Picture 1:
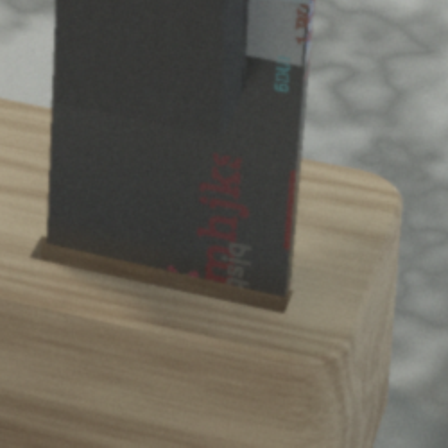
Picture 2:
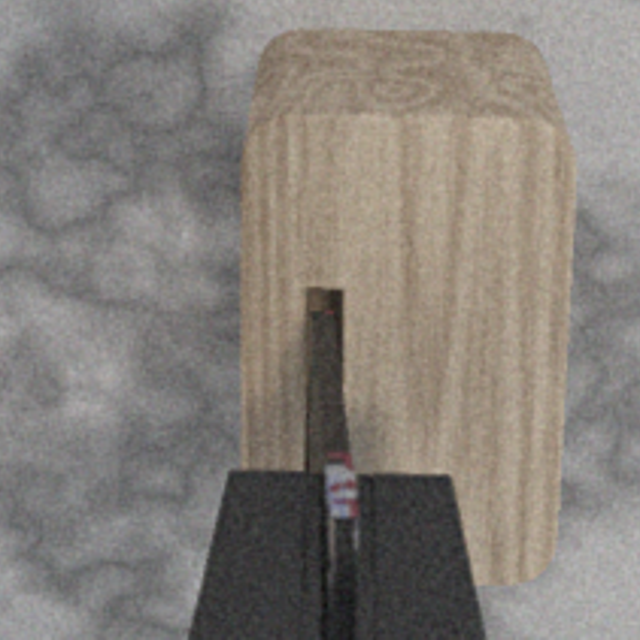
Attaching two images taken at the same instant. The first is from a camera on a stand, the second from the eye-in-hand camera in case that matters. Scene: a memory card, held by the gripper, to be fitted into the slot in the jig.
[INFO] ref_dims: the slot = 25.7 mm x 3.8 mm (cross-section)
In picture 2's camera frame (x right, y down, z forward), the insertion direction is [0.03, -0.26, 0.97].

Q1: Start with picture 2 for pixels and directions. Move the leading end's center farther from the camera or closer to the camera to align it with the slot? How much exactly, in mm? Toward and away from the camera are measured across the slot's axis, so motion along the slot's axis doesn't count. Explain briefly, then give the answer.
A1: Picture 2: leading end at (320, 422), slot at (323, 408)
Picture 1: leading end at (167, 265), slot at (160, 273)
Let g be the gap along the axis, d the offset away from picture 2's camera, and s the offset to the right in picture 2
s ≈ -0.2 mm
In picture 2 it looks 1.3 mm out along the axis: 0.51 g + 0.86 d = 1.3
In picture 1 it looks 0.8 mm out along the axis: 0.78 g - 0.18 d + 0.6 s = 0.8
Solving: g = 1.3 mm, d = 0.7 mm
Answer: 0.7 mm closer

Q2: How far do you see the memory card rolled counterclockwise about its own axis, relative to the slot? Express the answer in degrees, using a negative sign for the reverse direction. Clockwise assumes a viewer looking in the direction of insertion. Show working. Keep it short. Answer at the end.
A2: Across its leading end, its midline runs from (309, 422) to (331, 422)
Matched to the slot, that would run from (309, 422) to (331, 422)
So it's rolled about 0°
Answer: 0

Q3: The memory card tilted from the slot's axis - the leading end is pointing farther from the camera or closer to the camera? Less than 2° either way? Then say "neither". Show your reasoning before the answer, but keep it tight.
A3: If it were straight, the memory card would be seen about 31° from end-on
It's seen about 32° from end-on
Its tail end leans 32 - 31 = 1° farther from the camera, so its leading end points closer to the camera
Answer: neither

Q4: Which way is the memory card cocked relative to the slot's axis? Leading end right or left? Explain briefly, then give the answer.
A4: Leading end at (320, 422)
30 mm back along its center line: (340, 630)
If it were straight, that would be at (313, 627)
The difference has a component of 27.7 px right
At about 12.72 px/mm, that's 27.7 / 12.72 = 2.2 mm
Its tail end leans asin(2.2 / 30) = 4° that way, so its leading end points left
Answer: left
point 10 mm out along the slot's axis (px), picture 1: (162, 191)
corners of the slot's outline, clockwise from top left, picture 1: (41, 235), (294, 290), (284, 314), (29, 258)
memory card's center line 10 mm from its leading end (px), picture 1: (172, 178)
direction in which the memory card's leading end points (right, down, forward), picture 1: [-0.01, 0.90, 0.43]
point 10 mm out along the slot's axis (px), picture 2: (321, 466)
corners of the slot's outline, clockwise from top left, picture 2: (305, 287), (345, 288), (341, 524), (303, 523)
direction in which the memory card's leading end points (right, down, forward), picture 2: [-0.04, -0.27, 0.96]
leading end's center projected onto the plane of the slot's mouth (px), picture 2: (321, 414)
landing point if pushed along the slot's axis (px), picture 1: (166, 276)
